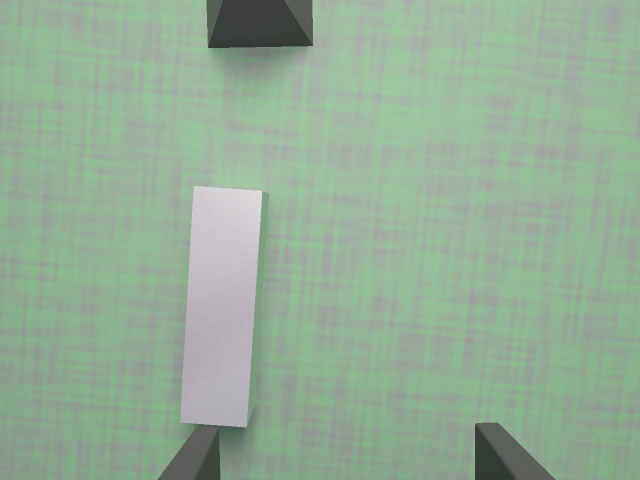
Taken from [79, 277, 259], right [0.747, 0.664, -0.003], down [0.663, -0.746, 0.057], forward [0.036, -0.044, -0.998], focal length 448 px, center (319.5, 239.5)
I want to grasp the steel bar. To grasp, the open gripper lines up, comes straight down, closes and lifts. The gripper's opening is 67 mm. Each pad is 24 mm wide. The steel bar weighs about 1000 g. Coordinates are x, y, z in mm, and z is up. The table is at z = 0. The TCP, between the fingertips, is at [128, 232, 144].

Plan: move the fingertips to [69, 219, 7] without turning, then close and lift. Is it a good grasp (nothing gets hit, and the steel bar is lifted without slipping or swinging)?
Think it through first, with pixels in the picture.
Open fingertips: [180, 282] and [299, 280]
Their height above the table: 7 mm
Way in: clear.
The fingers overlap it by 22 mm from their tips.
Width at the pads: 36 mm
Once gripped, the pads press on it about 5° from head-on.
Weight: about 1000 g
Center of mass: [226, 302], 11 mm horizontally from the middle of where it's gripped
The pads can hold that.
Answer: Yes

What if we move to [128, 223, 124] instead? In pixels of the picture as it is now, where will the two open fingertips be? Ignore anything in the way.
[217, 453] and [433, 450]

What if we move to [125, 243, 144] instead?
[237, 433] and [493, 428]
